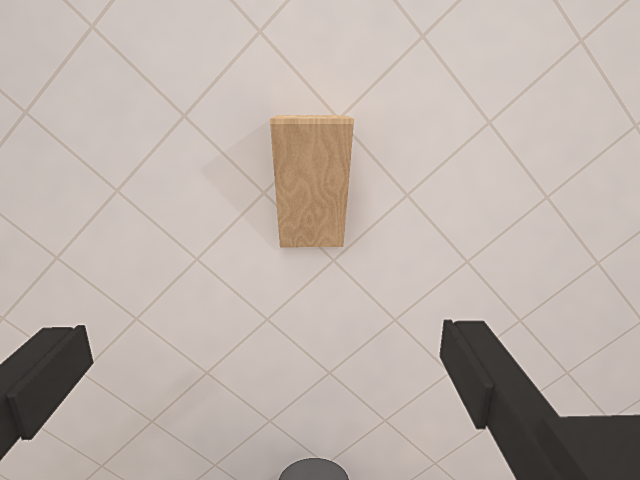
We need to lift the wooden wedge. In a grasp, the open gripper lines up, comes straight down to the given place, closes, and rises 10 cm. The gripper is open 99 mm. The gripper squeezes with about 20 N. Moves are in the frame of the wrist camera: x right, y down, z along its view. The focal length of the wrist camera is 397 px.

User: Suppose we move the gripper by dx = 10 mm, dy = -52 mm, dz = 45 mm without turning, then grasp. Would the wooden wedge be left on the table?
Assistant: Yes
